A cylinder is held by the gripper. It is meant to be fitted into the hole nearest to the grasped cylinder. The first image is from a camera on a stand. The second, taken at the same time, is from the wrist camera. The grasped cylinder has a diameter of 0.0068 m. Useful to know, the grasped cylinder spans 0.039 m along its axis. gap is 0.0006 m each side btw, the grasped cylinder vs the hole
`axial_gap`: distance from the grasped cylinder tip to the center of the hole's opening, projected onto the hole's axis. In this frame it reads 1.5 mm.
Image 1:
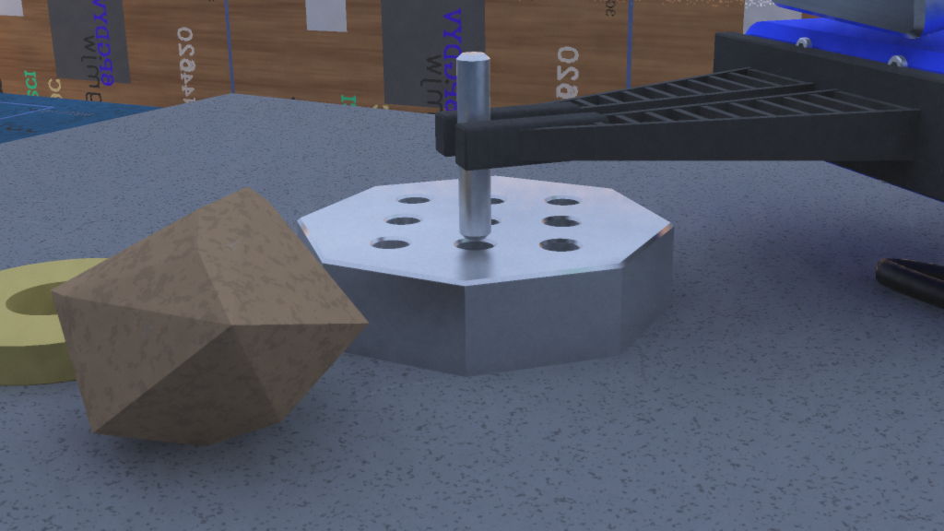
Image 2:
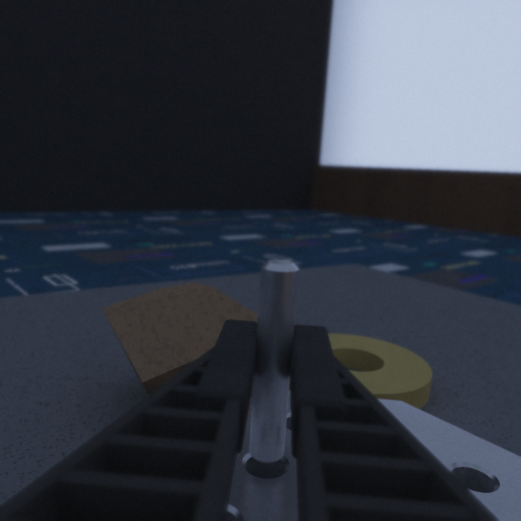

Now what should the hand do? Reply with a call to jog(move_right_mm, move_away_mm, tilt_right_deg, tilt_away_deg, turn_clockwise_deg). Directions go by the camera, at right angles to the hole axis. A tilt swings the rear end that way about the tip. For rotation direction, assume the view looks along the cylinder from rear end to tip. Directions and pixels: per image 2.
jog(0.0, 0.0, 0, 0, 0)
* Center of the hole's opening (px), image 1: [475, 243]
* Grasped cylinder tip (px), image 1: [475, 236]
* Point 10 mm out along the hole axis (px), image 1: [474, 198]
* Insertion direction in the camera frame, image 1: [0.01, 0.95, 0.31]
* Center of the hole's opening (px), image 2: [265, 463]
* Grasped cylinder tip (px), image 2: [266, 456]
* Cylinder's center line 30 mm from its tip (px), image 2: [276, 308]
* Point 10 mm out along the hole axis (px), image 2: [268, 416]
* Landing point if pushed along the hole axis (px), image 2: [265, 463]
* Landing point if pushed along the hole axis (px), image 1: [475, 243]
